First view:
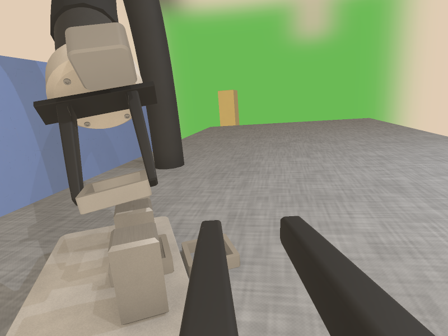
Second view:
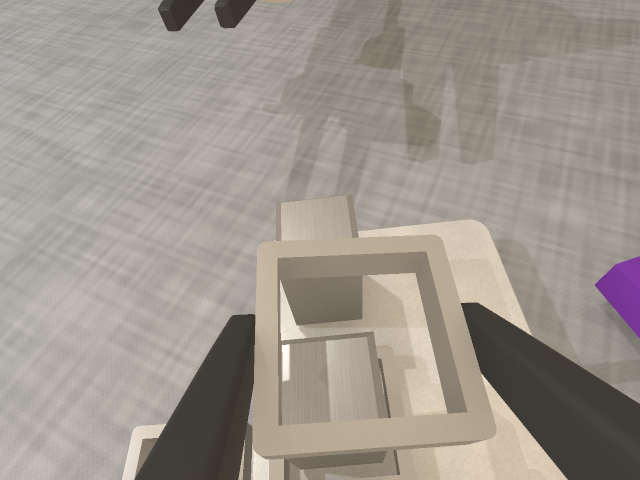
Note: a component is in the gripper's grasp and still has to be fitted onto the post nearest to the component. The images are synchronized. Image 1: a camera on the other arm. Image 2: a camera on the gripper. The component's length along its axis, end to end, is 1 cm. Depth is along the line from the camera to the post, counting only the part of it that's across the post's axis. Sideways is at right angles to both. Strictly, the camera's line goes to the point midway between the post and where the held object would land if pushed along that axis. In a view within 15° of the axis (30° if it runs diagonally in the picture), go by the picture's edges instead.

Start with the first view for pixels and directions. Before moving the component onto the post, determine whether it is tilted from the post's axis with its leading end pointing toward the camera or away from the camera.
toward

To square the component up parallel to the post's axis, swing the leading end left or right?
left

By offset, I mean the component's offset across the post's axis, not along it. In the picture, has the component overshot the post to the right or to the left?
It has overshot to the left.

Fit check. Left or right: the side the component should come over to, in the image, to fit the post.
Right

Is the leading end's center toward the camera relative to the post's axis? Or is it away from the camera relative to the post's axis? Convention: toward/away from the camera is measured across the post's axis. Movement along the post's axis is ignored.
toward

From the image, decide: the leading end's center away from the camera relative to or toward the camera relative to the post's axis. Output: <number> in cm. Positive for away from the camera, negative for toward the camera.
-0.51
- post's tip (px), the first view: (133, 205)
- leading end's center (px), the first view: (119, 196)
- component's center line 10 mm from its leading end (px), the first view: (114, 182)
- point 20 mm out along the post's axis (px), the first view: (128, 177)
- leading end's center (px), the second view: (356, 343)
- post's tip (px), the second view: (327, 384)
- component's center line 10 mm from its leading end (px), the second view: (362, 327)
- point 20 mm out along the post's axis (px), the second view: (319, 356)
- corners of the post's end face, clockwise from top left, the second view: (282, 345), (366, 336), (380, 431), (282, 439)
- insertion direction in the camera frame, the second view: [0.09, 0.58, 0.81]
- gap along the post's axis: 0.94 cm
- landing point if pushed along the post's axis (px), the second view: (357, 357)
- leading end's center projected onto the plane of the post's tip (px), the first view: (121, 209)
